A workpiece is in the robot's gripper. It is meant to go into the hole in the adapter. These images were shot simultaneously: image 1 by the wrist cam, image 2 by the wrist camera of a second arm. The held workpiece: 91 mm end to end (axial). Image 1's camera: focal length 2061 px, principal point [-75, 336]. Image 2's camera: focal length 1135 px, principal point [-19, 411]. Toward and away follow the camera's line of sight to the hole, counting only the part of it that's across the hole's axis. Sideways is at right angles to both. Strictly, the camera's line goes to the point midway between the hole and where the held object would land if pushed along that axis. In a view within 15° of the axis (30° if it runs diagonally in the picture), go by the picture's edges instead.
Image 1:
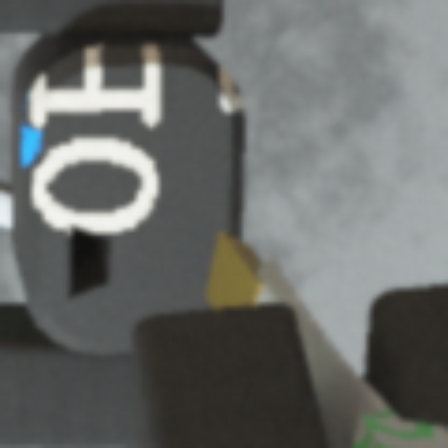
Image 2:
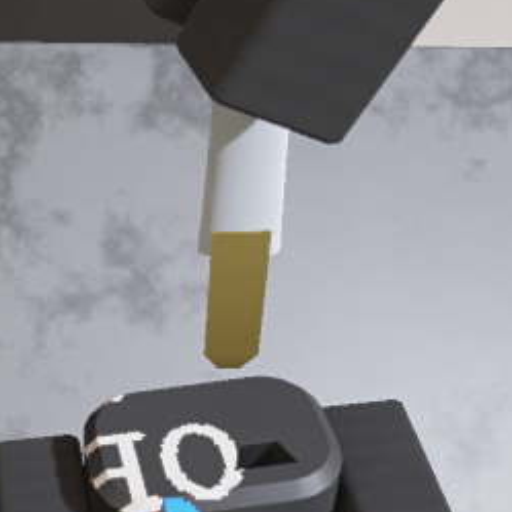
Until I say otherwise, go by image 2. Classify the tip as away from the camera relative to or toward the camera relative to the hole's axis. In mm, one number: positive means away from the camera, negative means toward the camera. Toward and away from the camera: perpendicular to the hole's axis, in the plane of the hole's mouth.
9.4
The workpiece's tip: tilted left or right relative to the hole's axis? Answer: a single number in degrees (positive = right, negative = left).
0
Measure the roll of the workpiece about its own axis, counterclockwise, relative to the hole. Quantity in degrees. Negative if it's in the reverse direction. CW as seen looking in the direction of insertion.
-10
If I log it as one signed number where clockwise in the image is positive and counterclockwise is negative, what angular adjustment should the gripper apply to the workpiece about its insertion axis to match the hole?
-10°
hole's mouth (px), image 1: [89, 260]
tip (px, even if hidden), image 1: [223, 256]
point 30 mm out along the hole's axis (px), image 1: [134, 376]
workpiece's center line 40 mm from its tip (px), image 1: [345, 431]
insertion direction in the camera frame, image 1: [-0.02, -0.29, 0.96]
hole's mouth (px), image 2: [261, 454]
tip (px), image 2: [228, 365]
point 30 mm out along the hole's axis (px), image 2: [292, 202]
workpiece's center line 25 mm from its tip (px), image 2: [246, 154]
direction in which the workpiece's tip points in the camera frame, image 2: [0.08, 0.72, 0.69]
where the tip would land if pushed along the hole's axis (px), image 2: [226, 385]
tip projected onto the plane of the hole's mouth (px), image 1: [217, 247]
